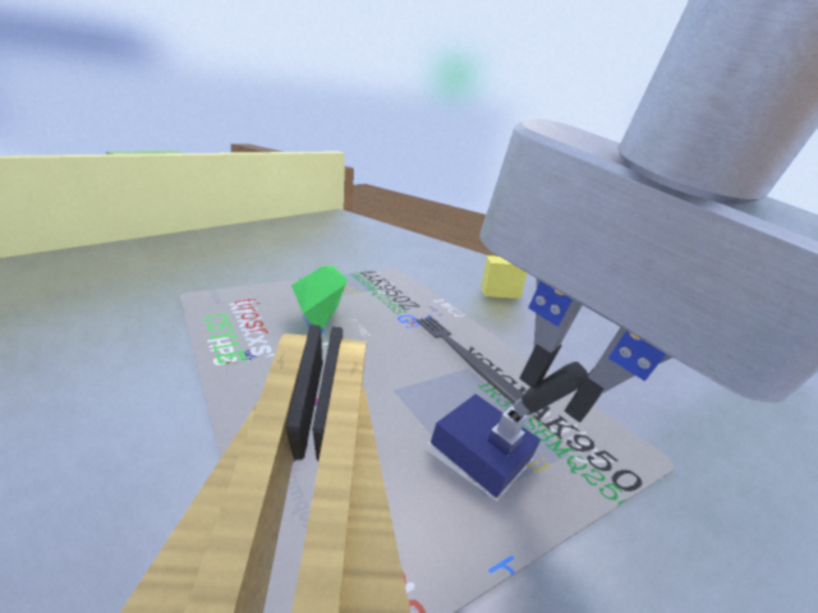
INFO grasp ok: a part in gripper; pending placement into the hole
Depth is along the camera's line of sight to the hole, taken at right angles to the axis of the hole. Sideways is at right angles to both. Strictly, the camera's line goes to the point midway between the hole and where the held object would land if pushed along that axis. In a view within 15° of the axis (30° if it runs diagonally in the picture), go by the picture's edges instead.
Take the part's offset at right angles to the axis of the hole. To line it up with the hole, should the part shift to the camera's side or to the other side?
the camera's side
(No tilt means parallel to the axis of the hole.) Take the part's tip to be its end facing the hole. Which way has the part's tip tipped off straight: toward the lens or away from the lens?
Away from the lens, by 14°.
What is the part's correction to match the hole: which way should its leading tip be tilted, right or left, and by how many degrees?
Right, 22 degrees
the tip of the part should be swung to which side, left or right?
right
